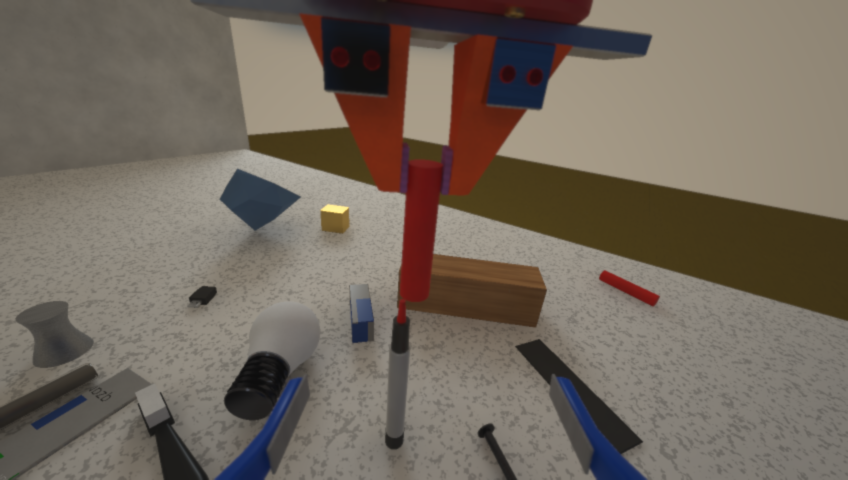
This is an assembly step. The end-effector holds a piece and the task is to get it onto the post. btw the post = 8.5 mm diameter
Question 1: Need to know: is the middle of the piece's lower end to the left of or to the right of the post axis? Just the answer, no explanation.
Right

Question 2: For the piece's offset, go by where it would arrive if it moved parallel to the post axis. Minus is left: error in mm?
4.8 mm

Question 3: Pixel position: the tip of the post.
(402, 300)

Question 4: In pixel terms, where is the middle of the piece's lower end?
(414, 293)

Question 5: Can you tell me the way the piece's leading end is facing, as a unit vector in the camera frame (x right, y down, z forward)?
[-0.08, 0.89, 0.44]

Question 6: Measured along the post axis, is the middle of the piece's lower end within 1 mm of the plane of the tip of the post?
No

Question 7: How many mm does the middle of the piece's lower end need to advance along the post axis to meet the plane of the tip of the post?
4.4 mm

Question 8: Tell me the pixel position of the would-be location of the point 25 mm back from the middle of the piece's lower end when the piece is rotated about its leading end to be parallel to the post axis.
(418, 241)

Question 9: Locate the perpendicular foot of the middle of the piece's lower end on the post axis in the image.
(403, 292)

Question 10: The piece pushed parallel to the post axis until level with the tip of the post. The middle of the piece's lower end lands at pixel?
(413, 302)
